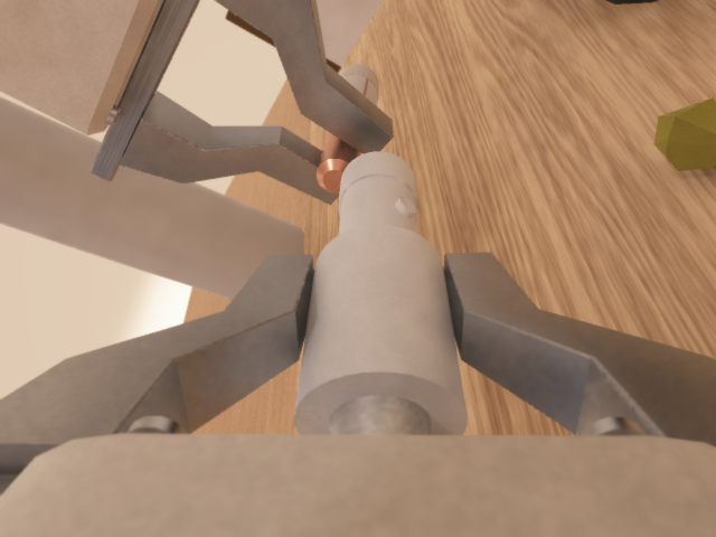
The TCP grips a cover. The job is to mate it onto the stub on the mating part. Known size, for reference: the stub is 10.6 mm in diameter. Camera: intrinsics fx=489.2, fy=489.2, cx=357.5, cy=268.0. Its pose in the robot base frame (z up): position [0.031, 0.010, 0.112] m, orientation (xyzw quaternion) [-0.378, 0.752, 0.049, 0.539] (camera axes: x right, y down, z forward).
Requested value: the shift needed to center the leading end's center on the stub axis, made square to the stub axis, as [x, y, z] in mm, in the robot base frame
[2.5, 5.9, 8.8]
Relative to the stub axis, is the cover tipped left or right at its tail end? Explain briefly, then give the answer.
Leading end at (377, 184)
50 mm back along its center line: (379, 334)
If it were straight, that would be at (360, 339)
The difference has a component of 17.6 px right
At about 5.68 px/mm, that's 17.6 / 5.68 = 3.1 mm
Its tail end leans asin(3.1 / 50) = 4° that way, so its leading end points left
=> Right
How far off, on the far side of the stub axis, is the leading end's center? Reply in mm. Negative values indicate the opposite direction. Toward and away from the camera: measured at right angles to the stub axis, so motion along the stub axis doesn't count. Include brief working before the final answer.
Leading end at (377, 184), stub at (335, 181)
Gap along the axis ≈ 1.5 mm
Pushed straight on, it lands at (378, 181)
Its miss has a component of 7.2 px to the near side
Scale that way ≈ 3.34 px/mm
Offset = 7.2 / 3.34 = 2.2 mm
=> -2.2
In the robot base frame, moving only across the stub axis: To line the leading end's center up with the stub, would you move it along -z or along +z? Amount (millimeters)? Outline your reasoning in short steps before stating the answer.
Move right ≈ -10.7 mm, along [-0.21, -0.37, -0.90]
Move to the far side ≈ 2.2 mm, along [0.10, 0.91, -0.40]
z: -10.7 × -0.9 + 2.2 × -0.4 = 8.7 mm
=> 8.7 mm +z
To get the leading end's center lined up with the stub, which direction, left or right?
Left
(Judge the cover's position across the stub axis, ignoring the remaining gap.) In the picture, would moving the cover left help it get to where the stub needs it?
Yes
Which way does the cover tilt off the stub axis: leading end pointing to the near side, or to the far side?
Far side
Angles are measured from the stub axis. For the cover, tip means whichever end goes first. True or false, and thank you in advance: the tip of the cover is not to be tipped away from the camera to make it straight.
True
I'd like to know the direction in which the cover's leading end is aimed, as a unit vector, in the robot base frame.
[0.99, -0.11, -0.12]
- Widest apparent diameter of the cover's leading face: 74 px
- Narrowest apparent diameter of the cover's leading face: 64 px
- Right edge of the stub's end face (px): (348, 183)
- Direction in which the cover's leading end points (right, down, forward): [0.03, -0.65, 0.76]
